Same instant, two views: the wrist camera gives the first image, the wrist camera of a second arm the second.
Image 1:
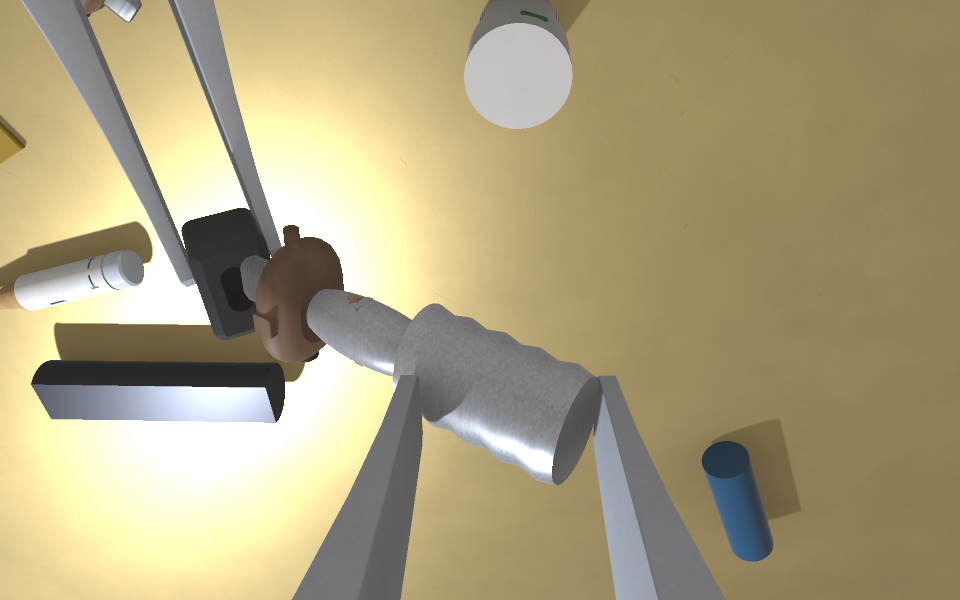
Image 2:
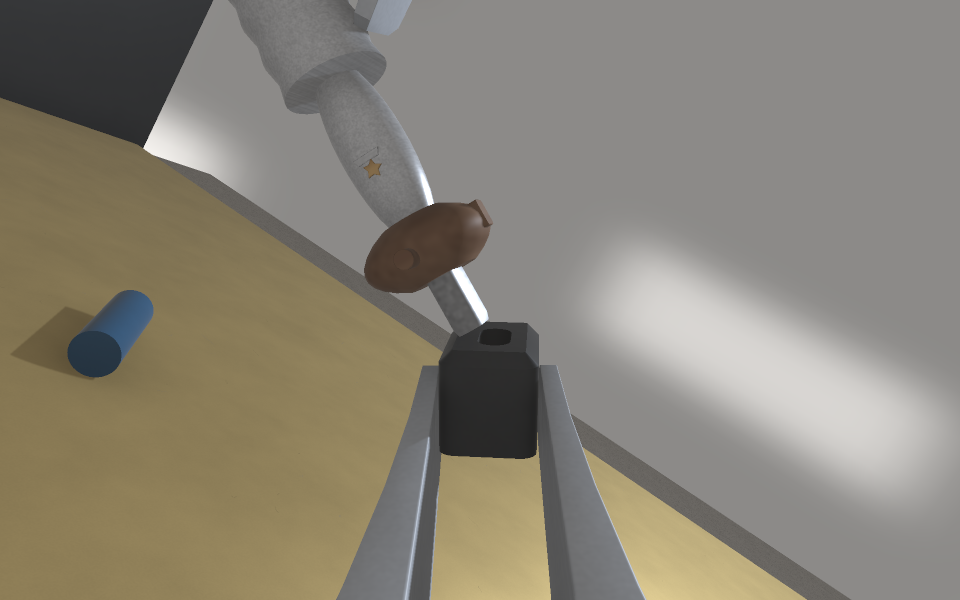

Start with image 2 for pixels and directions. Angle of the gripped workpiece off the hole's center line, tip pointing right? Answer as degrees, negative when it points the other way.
30
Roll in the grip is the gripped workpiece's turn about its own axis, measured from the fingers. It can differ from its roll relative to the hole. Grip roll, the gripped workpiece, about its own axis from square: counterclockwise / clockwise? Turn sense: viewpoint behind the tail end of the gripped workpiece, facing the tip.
clockwise
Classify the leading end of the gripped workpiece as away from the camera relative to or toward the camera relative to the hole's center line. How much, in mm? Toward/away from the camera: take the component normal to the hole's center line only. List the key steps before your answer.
Image 2: tip at [474, 327], hole at [495, 336]
Image 1: tip at [250, 276], hole at [237, 289]
Let g be the gap along the axis, d the offset away from image 2's camera, and s the offset to the right in image 2
s ≈ -3.2 mm
In image 2 it looks 1.3 mm out along the axis: 0.97 g + 0.26 d = 1.3
In image 1 it looks -1.8 mm out along the axis: 0.46 g + 0.89 d + 0.04 s = -1.8
Solving: g = 2.1 mm, d = -3.0 mm
Final answer: toward, 3.0 mm
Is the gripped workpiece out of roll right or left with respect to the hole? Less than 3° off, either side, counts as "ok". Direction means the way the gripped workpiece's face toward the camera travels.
left
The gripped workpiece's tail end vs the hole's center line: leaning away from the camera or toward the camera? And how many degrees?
away, 11°
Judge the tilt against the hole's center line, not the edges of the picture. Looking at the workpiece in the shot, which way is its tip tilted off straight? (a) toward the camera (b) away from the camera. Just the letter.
a
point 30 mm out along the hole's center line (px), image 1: [265, 368]
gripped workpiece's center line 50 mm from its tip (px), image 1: [456, 374]
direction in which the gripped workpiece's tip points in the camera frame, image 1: [-0.83, -0.35, 0.44]
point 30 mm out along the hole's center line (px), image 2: [497, 143]
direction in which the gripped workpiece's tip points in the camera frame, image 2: [0.49, 0.87, 0.01]
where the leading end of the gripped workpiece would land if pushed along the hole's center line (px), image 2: [474, 341]
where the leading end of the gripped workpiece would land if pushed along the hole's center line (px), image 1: [248, 271]
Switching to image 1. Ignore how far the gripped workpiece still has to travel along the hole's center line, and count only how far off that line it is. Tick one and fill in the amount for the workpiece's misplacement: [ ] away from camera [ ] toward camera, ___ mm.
Toward camera, 3.1 mm
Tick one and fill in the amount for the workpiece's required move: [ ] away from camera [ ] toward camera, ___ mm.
Away from camera, 3.1 mm
